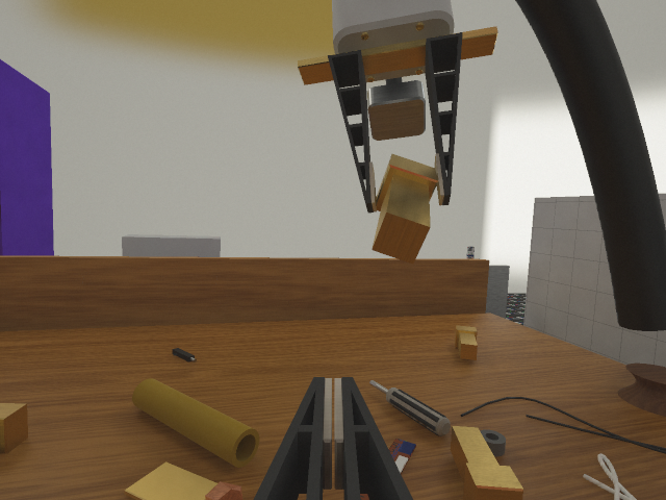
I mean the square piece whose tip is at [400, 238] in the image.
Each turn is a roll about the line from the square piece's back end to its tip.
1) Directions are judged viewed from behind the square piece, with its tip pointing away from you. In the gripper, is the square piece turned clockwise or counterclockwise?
counterclockwise

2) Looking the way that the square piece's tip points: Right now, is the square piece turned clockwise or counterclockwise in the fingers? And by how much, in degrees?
25 degrees counterclockwise

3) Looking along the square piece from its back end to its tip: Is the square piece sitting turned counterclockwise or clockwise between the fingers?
counterclockwise

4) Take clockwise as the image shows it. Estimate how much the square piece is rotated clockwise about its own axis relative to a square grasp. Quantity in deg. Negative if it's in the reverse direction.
25
